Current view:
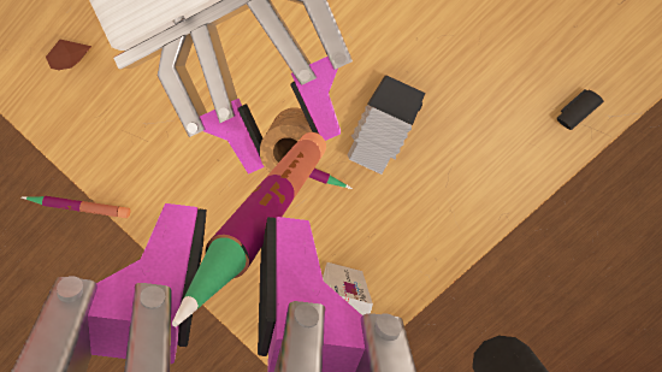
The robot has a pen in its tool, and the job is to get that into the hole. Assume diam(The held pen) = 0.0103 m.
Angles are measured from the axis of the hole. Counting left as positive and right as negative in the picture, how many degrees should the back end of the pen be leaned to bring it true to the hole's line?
-10°
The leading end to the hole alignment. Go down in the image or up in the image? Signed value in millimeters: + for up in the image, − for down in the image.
-4.3
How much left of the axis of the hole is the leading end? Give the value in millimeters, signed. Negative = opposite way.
-9.8
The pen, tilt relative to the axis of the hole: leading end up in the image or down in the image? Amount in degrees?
Up, 3°
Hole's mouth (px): (287, 152)
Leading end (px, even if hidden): (313, 144)
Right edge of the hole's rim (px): (302, 153)
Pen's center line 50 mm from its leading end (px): (276, 192)
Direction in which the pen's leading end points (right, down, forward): [0.34, -0.21, 0.92]
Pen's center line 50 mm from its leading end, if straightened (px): (307, 185)
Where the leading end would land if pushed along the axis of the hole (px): (313, 142)
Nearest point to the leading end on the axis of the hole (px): (286, 154)
